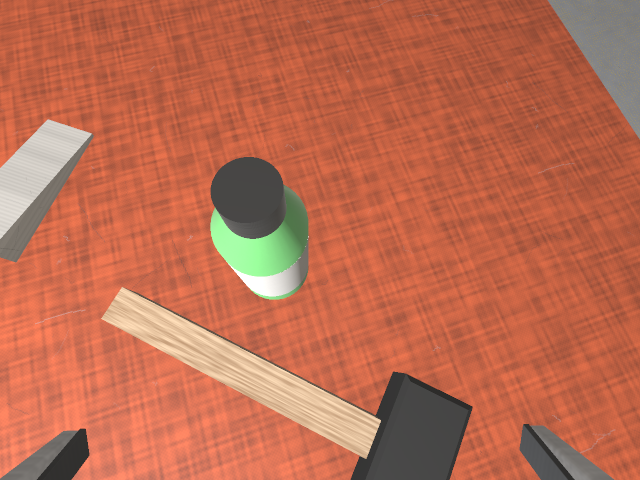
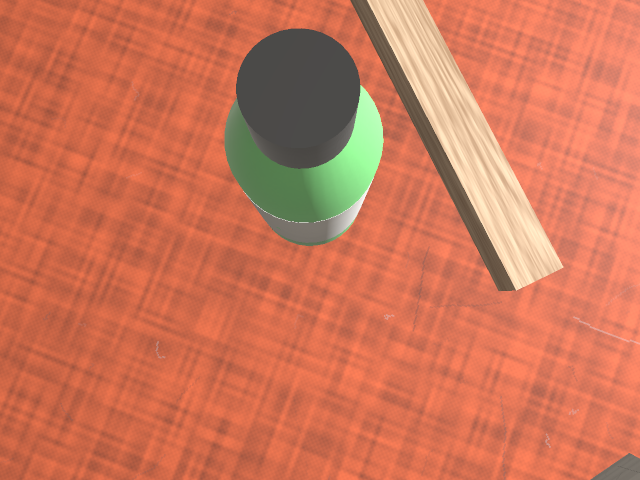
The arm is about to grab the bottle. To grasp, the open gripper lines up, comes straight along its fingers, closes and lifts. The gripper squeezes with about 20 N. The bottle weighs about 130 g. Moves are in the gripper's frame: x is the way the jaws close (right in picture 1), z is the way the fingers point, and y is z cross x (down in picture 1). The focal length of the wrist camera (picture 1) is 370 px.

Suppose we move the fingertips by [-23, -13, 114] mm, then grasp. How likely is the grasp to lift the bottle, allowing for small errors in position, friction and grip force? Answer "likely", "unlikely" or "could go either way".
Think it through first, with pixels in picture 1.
Open fingertips: [171, 248] and [352, 249]
Their height above the table: 79 mm
Way in: clear.
The fingers overlap it by 21 mm from their tips.
Width at the pads: 44 mm
Once gripped, the pads press on it about 20° from head-on.
Weight: about 130 g
Center of mass: [267, 244]
The pads can hold that.
Answer: likely
